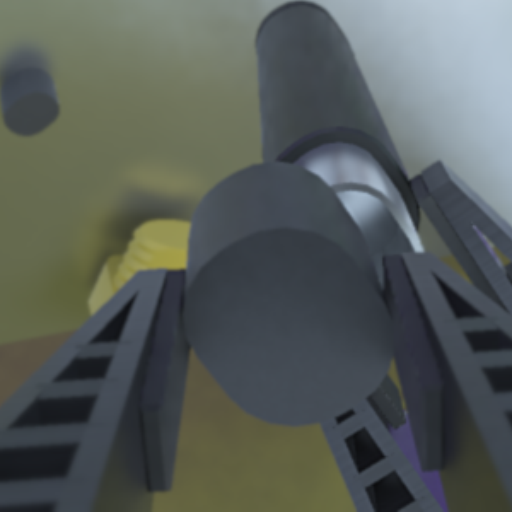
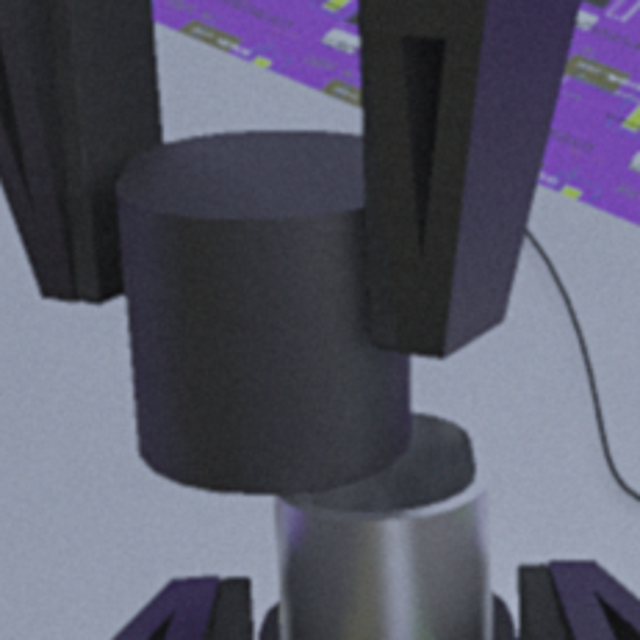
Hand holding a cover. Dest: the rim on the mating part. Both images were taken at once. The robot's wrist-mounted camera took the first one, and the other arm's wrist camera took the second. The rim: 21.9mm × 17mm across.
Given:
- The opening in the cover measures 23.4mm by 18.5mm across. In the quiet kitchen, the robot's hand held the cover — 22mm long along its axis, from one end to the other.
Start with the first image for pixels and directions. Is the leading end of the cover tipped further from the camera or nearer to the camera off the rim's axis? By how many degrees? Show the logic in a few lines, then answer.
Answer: Leading end at (280, 249)
20 mm back along its center line: (290, 323)
If it were straight, that would be at (286, 322)
The difference has a component of 0.9 px further from the camera
At about 7.3 px/mm, that's 0.9 / 7.3 = 0.1 mm
Its rear end leans asin(0.1 / 20) = 0° that way
Final answer: 0°
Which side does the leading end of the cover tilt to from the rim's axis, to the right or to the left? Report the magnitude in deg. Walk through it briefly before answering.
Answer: Leading end at (280, 249)
20 mm back along its center line: (290, 323)
If it were straight, that would be at (286, 322)
The difference has a component of 3.5 px to the right
At about 8.26 px/mm, that's 3.5 / 8.26 = 0.4 mm
Its rear end leans asin(0.4 / 20) = 1° that way, so its leading end points to the left
Final answer: 1° left
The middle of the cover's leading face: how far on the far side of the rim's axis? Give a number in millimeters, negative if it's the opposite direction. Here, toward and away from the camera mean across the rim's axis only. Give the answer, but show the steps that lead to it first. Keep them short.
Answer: The first image: leading end at (280, 249), rim at (355, 252)
The second image: leading end at (278, 423), rim at (380, 458)
Let g be the gap along the axis, d the offset away from the first image's camera, and s the offset to the right in the first image
s ≈ -10.5 mm
In the first image it looks -2.9 mm out along the axis: 0.45 g + 0.89 d + 0.07 s = -2.9
In the second image it looks 3.2 mm out along the axis: 0.91 g - 0.38 d - 0.17 s = 3.2
Solving: g = 0.4 mm, d = -2.7 mm
Final answer: -2.7
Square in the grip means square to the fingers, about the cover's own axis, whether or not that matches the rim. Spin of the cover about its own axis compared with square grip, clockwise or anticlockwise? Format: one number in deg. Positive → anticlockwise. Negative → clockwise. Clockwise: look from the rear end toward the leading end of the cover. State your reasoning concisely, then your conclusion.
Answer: Across its leading end, its midline runs from (214, 290) to (346, 208)
Square in the fingers, that would run from (201, 256) to (358, 243)
So it's rolled about 30° anticlockwise
Final answer: 30
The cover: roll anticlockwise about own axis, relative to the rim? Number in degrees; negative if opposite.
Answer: -1
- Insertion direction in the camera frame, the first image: [-0.08, -0.29, 0.95]
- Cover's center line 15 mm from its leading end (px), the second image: (270, 252)
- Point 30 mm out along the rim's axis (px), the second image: (366, 83)
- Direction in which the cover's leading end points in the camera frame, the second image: [0.00, 0.93, 0.36]
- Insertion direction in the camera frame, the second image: [0.02, 0.94, 0.35]
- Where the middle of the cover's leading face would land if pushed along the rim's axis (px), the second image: (278, 428)
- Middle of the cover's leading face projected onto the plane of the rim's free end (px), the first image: (280, 248)
